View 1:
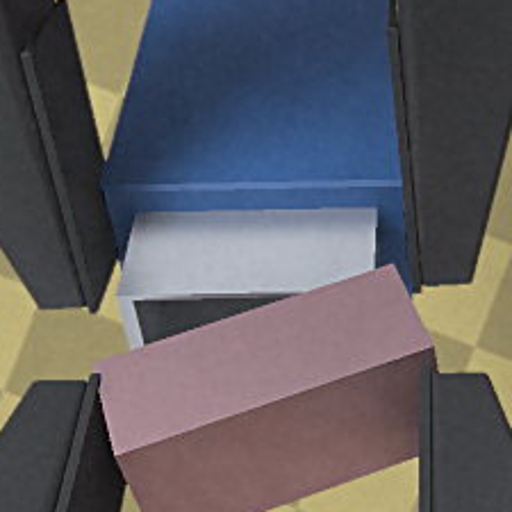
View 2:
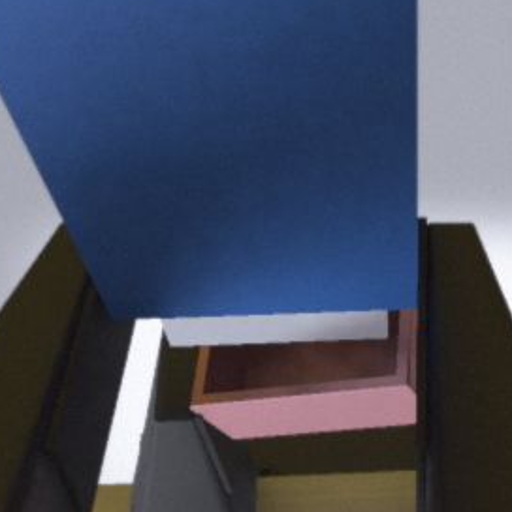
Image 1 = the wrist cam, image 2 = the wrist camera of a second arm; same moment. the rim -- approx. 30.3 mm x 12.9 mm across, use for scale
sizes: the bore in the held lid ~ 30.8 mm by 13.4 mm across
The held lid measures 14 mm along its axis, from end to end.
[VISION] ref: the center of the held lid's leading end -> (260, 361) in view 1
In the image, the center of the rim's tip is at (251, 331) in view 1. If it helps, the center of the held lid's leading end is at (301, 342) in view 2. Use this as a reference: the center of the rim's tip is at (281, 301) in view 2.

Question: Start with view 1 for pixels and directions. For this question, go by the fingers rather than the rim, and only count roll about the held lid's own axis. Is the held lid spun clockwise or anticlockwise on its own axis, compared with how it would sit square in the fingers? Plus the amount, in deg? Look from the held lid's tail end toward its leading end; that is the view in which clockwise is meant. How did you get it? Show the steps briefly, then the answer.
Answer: Across its leading end, its midline runs from (114, 410) to (401, 313)
Square in the fingers, that would run from (110, 402) to (403, 322)
So it's rolled about 5° anticlockwise
Answer: 5 degrees anticlockwise
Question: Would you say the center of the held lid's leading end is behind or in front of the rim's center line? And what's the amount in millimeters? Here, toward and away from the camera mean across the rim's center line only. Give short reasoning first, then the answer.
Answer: View 1: leading end at (260, 361), rim at (251, 331)
View 2: leading end at (301, 342), rim at (281, 301)
Let g be the gap along the axis, d the offset away from view 1's camera, and s the offset to the right in view 1
s ≈ 1.6 mm
In view 1 it looks 3.2 mm out along the axis: 0.72 g + 0.7 d = 3.2
In view 2 it looks 6.6 mm out along the axis: 0.49 g - 0.87 d = 6.6
Solving: g = 7.6 mm, d = -3.3 mm
Answer: 3.3 mm in front
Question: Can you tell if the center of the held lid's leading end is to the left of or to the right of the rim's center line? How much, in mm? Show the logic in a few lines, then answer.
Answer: Leading end at (260, 361), rim at (251, 331)
Gap along the axis ≈ 7.7 mm
Pushed straight on, it lands at (266, 314)
Its miss has a component of 13.2 px to the right
Scale that way ≈ 8.4 px/mm
Offset = 13.2 / 8.4 = 1.6 mm
Answer: 1.6 mm right
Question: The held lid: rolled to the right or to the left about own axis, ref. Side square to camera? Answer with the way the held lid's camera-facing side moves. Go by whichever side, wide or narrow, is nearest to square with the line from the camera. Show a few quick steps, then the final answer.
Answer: Across its leading end, its midline runs from (114, 410) to (401, 313)
Square to the camera, that would run from (115, 414) to (401, 310)
So it's rolled about 2° to the right
Answer: Right
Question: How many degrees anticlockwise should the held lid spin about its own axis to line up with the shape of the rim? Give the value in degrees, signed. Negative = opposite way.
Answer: -5
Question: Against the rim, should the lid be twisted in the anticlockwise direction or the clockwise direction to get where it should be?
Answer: clockwise
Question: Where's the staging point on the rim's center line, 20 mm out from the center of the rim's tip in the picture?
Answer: (233, 460)
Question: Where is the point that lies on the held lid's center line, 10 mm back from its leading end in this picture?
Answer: (283, 423)
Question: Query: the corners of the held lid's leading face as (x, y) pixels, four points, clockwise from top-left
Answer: (91, 361), (392, 261), (410, 361), (135, 456)
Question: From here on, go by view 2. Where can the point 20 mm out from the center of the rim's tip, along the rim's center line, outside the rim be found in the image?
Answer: (294, 362)
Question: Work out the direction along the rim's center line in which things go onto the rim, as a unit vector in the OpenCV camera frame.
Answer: [0.01, -0.55, -0.83]
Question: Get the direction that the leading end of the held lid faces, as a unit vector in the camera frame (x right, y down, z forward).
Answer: [-0.33, -0.50, -0.80]
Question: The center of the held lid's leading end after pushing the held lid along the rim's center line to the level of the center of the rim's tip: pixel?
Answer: (296, 318)
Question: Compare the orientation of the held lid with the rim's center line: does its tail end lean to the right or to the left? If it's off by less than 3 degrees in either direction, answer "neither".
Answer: Right
